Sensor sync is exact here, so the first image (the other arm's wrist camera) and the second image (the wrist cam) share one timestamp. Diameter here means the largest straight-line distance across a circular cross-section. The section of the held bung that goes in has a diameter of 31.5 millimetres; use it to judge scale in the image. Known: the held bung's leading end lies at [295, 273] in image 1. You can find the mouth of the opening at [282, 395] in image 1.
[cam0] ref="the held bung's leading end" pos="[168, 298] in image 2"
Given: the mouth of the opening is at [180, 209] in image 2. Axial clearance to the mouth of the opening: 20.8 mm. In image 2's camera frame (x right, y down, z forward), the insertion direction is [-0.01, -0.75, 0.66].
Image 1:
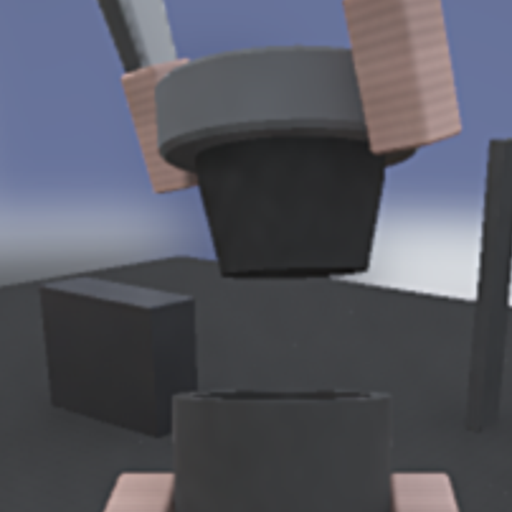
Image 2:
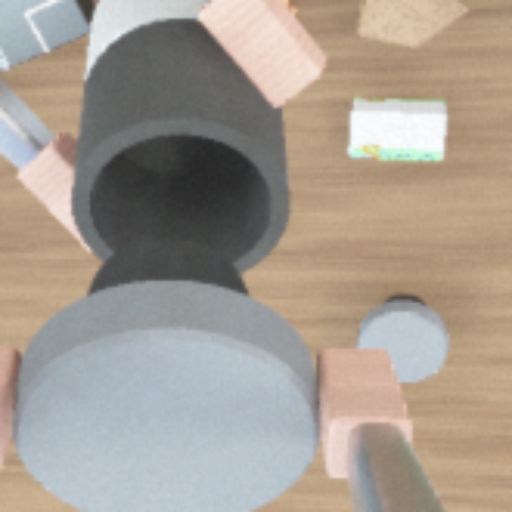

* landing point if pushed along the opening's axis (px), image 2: [170, 215]
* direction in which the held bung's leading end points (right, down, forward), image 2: [-0.03, -0.73, 0.69]
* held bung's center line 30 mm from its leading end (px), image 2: [167, 440]
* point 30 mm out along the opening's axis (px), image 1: [281, 218]
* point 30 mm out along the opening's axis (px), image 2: [179, 333]
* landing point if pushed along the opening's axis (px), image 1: [295, 395]
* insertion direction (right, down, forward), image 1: [0.00, 0.99, 0.13]

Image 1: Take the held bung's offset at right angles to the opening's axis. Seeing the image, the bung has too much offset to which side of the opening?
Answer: The right

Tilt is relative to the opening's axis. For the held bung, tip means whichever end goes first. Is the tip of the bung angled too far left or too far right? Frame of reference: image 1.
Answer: Too far right
